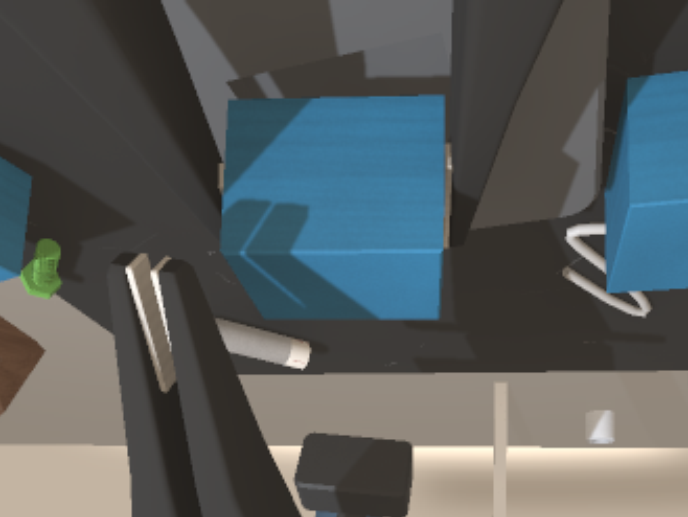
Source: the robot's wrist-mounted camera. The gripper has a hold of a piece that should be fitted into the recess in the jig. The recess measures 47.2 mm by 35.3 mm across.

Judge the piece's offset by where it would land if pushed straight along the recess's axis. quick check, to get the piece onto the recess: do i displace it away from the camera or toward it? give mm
toward the camera, 2 mm
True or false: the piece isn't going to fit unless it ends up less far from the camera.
True
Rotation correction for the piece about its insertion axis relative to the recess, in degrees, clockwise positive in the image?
-14
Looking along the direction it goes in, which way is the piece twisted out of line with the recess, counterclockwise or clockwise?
It's twisted 14° clockwise out of line.
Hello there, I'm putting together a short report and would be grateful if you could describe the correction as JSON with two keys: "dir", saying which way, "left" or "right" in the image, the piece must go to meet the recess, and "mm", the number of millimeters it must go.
{"dir": "right", "mm": 2}
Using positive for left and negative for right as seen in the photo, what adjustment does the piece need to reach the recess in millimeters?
-2 mm
